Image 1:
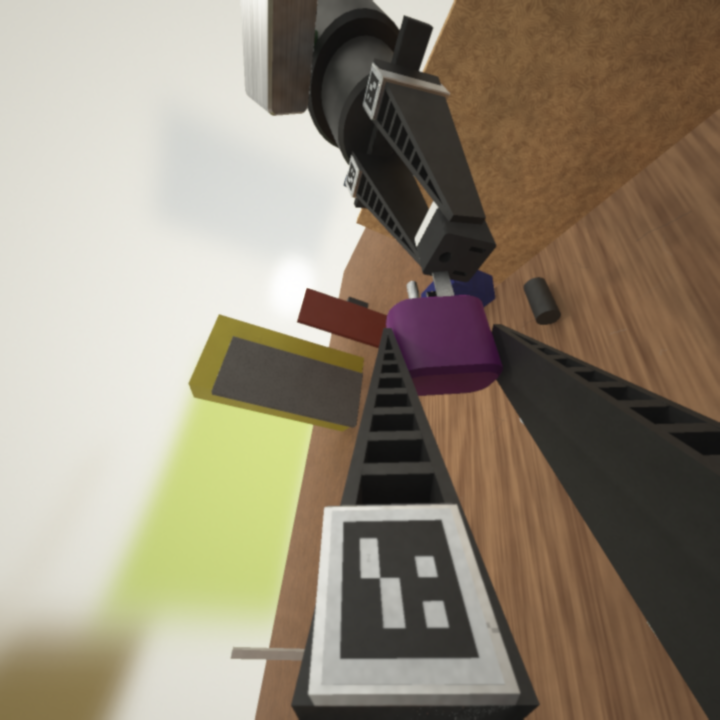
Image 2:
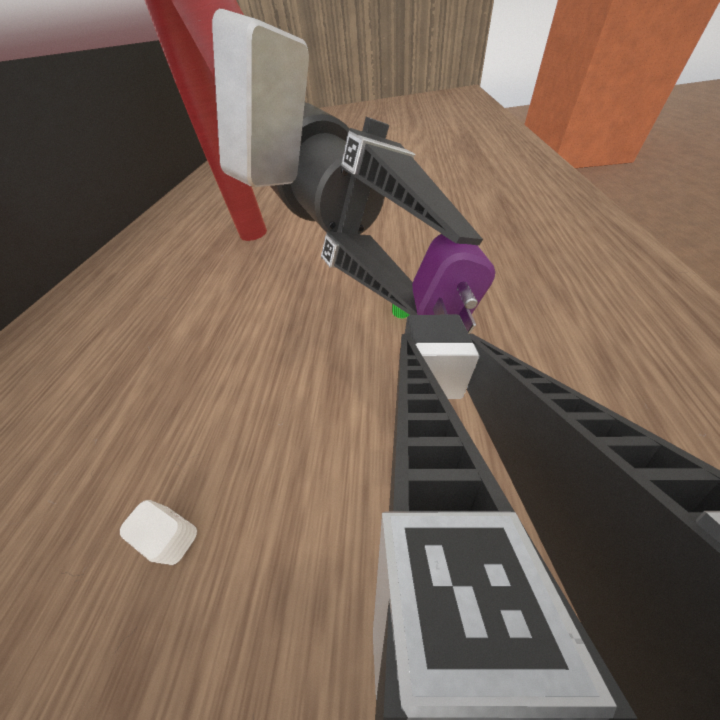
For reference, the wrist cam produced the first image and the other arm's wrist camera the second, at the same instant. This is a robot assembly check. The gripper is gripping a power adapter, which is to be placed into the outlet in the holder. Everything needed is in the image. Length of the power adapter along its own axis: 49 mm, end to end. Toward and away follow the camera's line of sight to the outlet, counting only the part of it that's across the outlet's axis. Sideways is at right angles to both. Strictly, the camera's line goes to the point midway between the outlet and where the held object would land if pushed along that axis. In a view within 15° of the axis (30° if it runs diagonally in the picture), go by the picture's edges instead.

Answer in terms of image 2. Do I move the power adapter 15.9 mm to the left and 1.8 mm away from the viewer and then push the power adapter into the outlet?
No. Tilt the power adapter's tail end 2° to the left and 4° toward the viewer, pivoting on its leading end. Turn it 16° clockwise, as seen from its tail end. Then make that move, and guide it straight in.
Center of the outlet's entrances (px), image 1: [457, 260]
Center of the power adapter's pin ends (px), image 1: [424, 283]
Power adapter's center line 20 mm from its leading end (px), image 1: [432, 319]
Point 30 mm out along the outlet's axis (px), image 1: [475, 314]
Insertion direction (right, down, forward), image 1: [-0.02, -0.85, 0.52]
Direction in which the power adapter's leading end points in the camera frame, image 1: [-0.05, -0.89, 0.45]
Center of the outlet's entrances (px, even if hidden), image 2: [428, 338]
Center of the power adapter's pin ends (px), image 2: [463, 316]
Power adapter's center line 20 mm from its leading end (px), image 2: [453, 293]
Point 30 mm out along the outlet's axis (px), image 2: [416, 301]
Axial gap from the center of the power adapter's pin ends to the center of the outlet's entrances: 2.5 mm
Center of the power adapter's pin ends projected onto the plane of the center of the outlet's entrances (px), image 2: [465, 320]
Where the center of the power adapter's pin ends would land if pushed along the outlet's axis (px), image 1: [423, 279]
